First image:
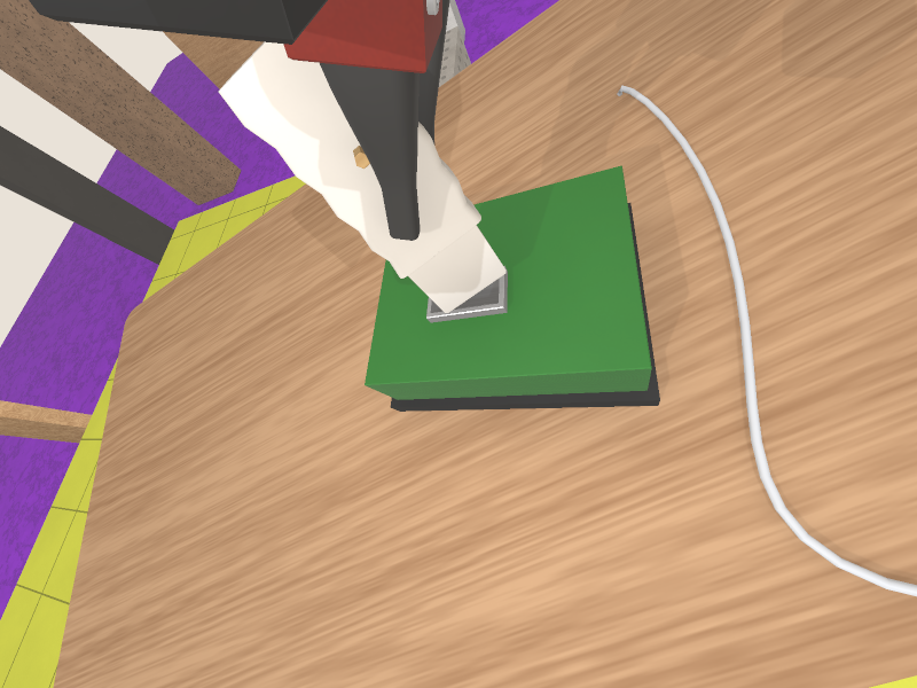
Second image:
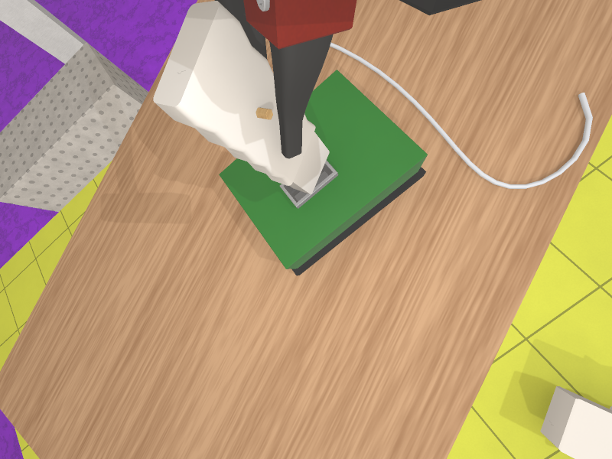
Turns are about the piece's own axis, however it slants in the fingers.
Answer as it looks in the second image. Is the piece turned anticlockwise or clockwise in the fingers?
anticlockwise
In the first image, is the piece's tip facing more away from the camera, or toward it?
away
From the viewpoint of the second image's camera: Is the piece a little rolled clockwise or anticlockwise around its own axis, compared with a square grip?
anticlockwise
